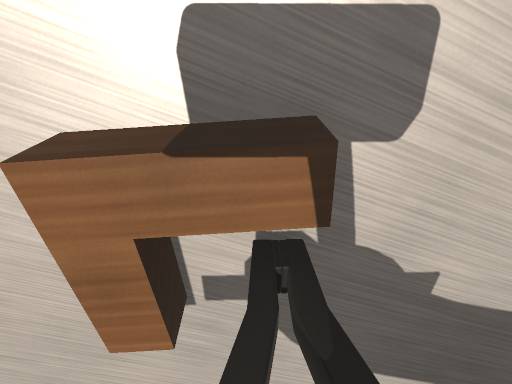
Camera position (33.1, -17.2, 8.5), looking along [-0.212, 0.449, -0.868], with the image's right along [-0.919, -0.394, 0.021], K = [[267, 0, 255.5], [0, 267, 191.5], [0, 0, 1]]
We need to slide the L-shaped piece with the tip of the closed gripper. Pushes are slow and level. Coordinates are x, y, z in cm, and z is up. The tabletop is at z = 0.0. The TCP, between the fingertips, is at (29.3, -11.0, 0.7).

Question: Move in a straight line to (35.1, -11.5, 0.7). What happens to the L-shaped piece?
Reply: It slides along with almost no turn.
